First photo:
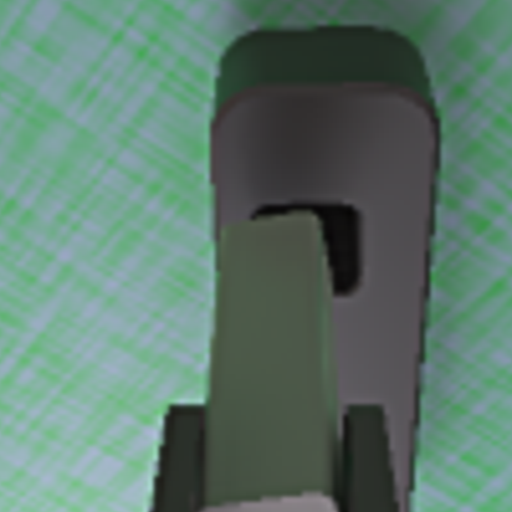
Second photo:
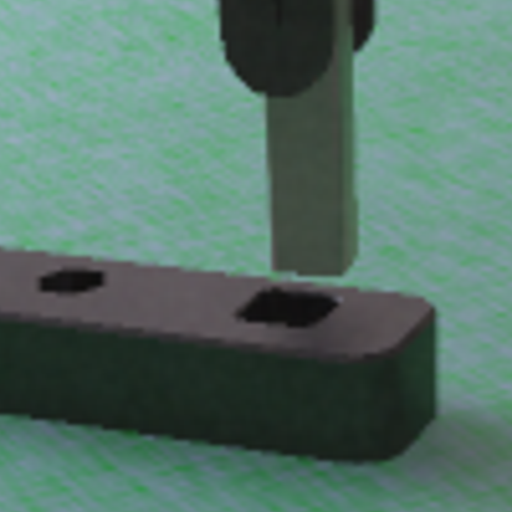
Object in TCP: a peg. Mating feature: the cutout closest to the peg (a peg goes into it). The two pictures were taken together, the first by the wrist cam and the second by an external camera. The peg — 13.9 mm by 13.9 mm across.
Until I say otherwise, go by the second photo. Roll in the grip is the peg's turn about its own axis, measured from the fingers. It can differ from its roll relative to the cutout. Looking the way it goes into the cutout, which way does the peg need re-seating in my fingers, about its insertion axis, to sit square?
Clockwise
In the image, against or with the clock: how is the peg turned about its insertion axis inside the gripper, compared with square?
against the clock
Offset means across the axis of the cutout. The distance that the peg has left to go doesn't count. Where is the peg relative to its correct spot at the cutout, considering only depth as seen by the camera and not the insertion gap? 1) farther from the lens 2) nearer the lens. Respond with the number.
1
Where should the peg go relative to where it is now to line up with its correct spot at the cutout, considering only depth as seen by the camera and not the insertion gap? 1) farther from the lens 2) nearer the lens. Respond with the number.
2
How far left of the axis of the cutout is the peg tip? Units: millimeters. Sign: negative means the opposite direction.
-5
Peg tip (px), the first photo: (276, 258)
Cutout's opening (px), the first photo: (307, 251)
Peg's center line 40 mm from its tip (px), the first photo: (275, 468)
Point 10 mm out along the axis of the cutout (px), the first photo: (308, 292)
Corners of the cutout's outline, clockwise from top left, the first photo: (252, 205), (362, 205), (359, 294), (254, 295)
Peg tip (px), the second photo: (315, 261)
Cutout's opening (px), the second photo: (288, 307)
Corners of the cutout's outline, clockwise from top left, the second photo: (230, 318), (266, 287), (344, 296), (310, 327)
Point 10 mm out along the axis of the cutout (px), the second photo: (285, 254)
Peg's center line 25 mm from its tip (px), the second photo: (310, 126)
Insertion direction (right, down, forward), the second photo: [0.05, 0.85, 0.52]
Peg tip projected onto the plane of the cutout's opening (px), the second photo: (317, 300)
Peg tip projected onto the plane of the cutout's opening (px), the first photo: (276, 229)
